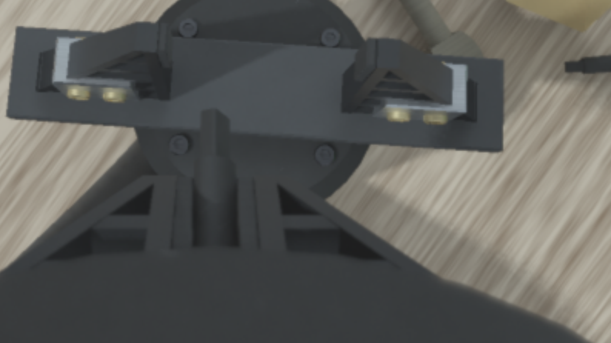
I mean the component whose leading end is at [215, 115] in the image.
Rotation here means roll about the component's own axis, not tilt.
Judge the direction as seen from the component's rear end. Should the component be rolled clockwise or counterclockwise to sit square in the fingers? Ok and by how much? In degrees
clockwise, 27°
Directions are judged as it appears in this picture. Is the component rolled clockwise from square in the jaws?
no
